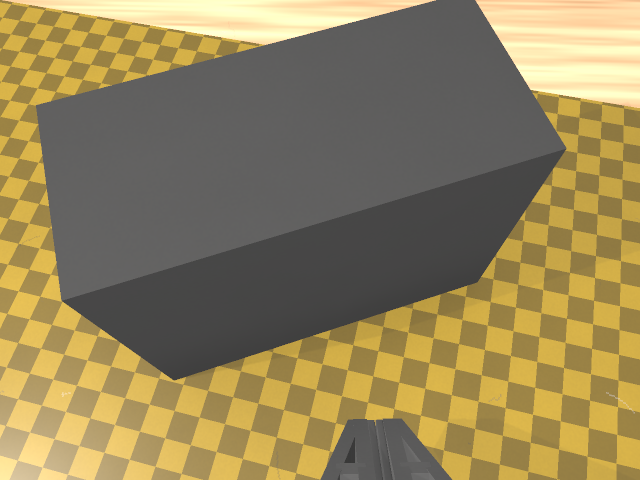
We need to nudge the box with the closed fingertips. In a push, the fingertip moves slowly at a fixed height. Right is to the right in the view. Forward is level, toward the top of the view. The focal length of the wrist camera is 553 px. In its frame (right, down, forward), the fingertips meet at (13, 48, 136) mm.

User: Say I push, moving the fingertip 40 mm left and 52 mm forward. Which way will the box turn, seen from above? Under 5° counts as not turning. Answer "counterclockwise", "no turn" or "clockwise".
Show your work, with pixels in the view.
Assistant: The push goes from (374, 436) to (226, 245).
In the view, it goes mostly up.
The center of mass is at (302, 212). Projected to the push's height, it's at (303, 221).
The push's line passes left of the center of mass.
Pushing up, left of the center of mass, turns it clockwise.
Answer: clockwise
